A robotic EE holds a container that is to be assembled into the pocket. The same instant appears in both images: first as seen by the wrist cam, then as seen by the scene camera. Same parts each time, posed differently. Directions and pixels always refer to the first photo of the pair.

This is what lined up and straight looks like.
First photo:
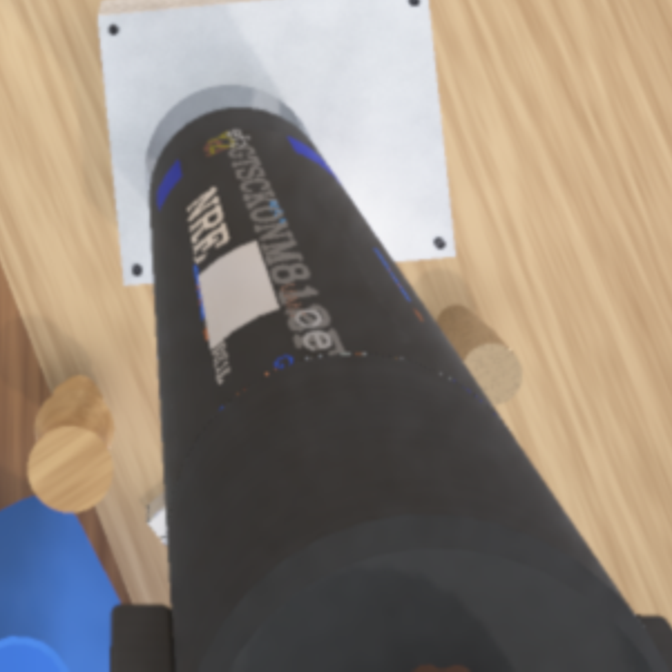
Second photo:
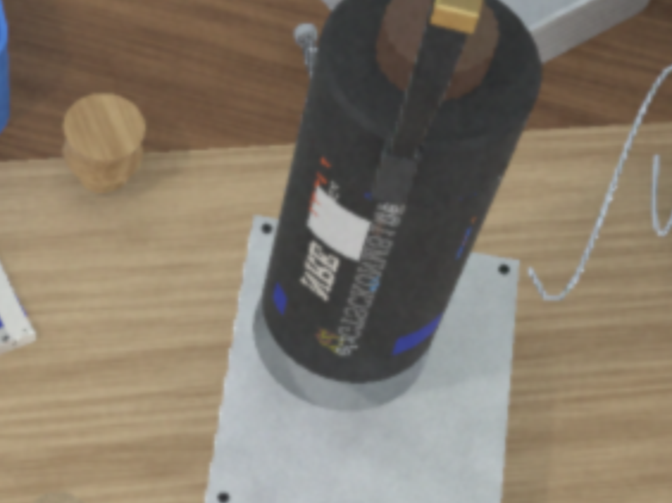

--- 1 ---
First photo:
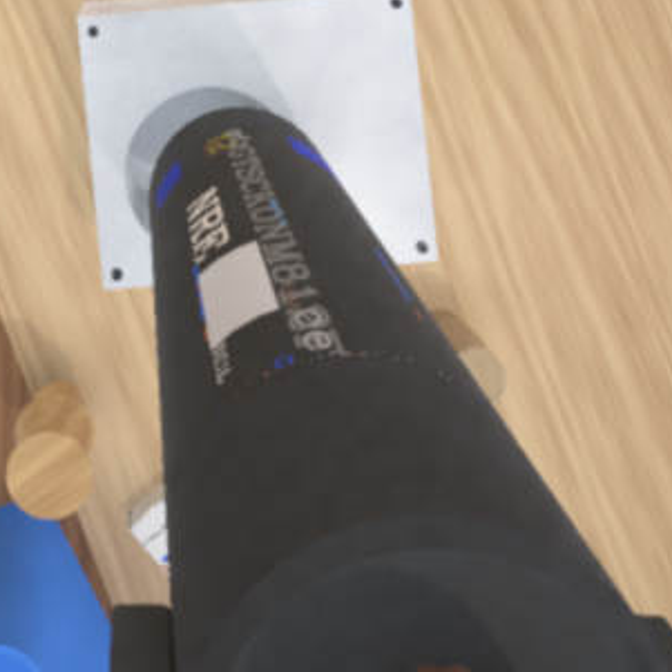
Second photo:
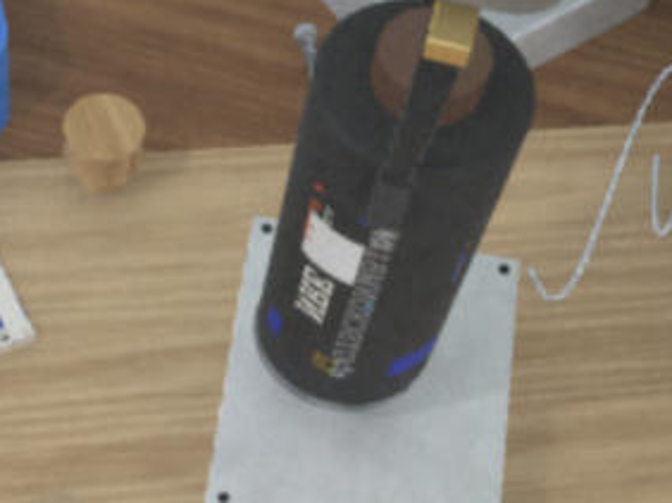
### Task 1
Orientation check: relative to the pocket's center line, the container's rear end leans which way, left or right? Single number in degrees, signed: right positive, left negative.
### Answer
0
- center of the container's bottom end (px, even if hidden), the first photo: (239, 195)
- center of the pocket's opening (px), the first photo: (211, 175)
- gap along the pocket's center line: 14.7 mm

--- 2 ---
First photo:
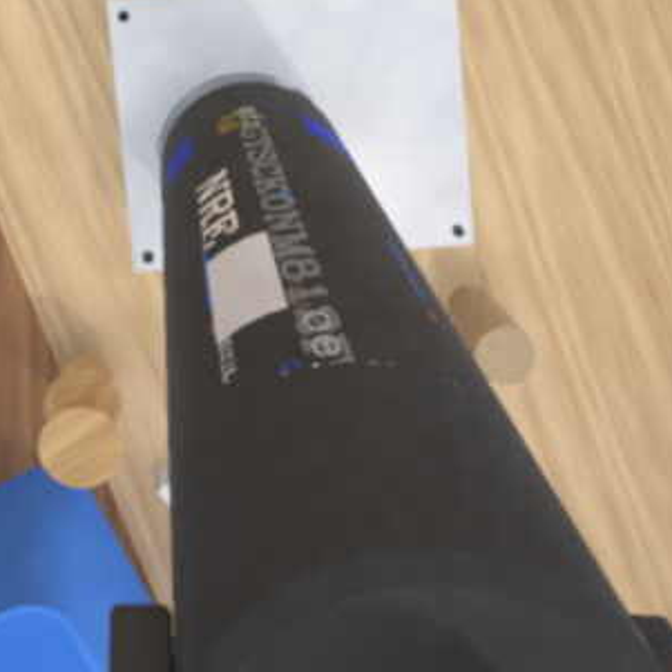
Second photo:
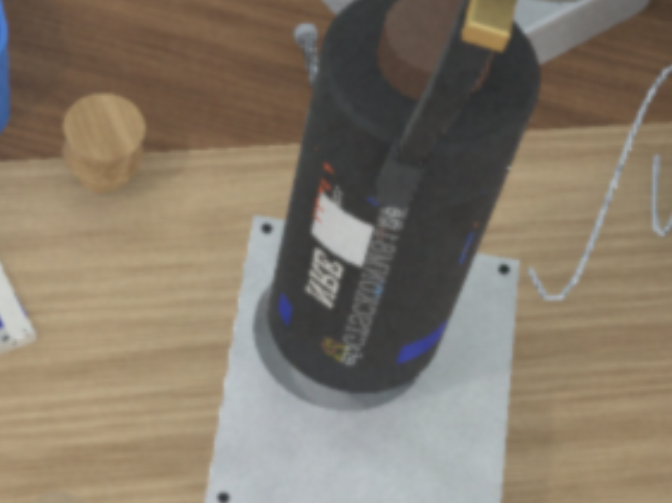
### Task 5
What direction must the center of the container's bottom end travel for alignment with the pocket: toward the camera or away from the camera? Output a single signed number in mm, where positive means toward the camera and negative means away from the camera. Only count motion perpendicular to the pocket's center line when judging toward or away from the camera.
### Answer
-2.7
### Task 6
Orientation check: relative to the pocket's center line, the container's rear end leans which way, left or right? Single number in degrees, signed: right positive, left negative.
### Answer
-2
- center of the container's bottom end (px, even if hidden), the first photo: (251, 167)
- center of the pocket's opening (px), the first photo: (245, 160)
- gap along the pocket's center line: 10.2 mm
